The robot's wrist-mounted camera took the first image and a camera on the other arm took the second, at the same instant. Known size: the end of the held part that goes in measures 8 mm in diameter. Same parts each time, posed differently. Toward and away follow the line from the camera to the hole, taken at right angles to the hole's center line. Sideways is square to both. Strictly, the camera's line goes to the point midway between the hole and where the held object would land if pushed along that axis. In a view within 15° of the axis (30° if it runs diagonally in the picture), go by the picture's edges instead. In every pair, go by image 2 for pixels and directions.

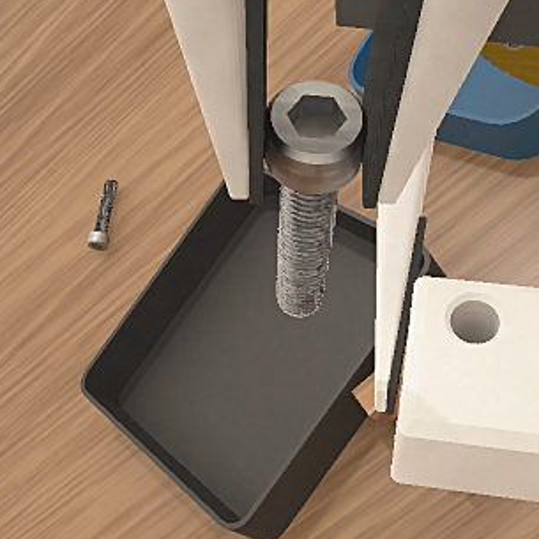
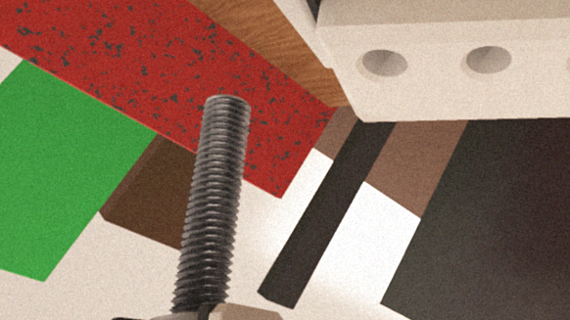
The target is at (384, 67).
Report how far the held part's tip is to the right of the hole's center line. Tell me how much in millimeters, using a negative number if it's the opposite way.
-26.0
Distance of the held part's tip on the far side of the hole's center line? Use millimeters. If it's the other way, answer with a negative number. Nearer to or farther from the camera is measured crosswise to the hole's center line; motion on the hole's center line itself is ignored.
15.3

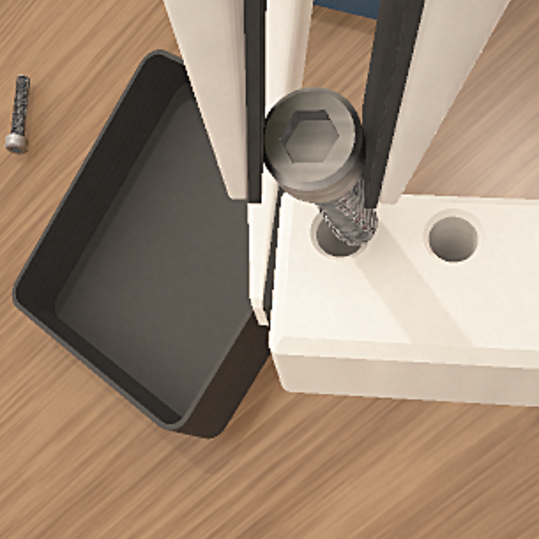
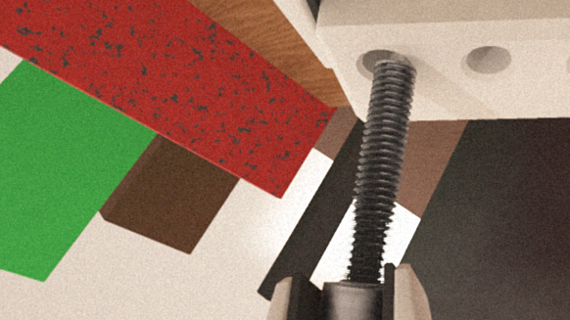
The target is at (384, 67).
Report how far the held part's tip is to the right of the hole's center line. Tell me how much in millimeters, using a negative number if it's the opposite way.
2.1
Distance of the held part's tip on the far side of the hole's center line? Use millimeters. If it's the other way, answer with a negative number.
-1.8
